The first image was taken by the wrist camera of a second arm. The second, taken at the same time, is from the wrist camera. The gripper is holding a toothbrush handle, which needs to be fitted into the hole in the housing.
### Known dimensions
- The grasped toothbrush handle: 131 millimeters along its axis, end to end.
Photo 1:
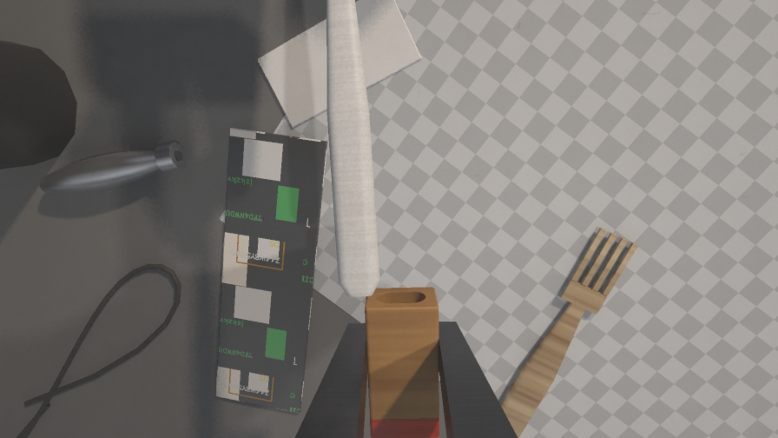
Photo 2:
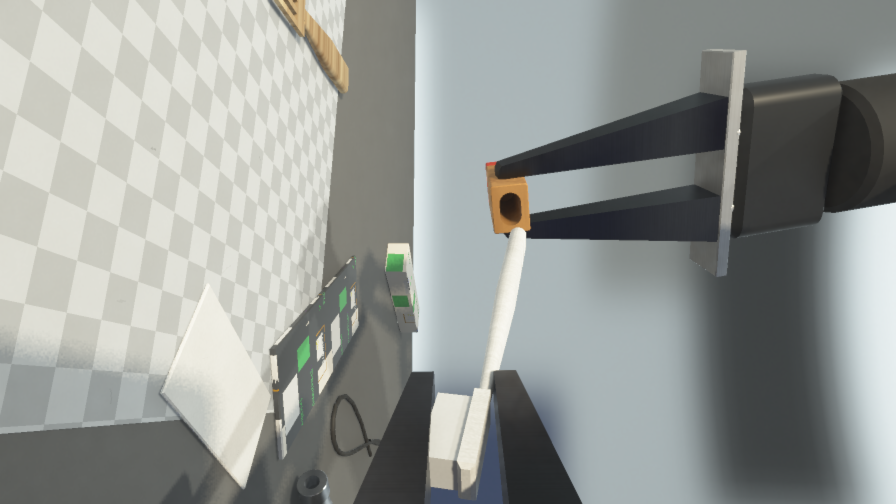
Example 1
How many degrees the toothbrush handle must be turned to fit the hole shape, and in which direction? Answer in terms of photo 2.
5° counterclockwise
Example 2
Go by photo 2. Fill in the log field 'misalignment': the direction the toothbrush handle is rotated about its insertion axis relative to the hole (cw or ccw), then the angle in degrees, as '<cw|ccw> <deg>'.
cw 5
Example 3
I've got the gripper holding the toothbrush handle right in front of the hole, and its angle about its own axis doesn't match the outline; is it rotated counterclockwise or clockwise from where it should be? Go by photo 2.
It's rotated 5° clockwise from where it should be.
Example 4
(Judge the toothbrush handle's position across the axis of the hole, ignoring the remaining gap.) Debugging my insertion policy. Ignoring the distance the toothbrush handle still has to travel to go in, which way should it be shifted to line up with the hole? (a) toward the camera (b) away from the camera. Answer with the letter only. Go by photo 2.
a
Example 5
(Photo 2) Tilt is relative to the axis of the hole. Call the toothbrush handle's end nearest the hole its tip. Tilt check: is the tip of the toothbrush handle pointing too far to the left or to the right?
right
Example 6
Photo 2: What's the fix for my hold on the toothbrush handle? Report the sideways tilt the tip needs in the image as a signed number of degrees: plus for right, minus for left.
-11°
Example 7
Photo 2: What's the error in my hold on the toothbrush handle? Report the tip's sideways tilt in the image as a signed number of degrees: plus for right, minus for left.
11°
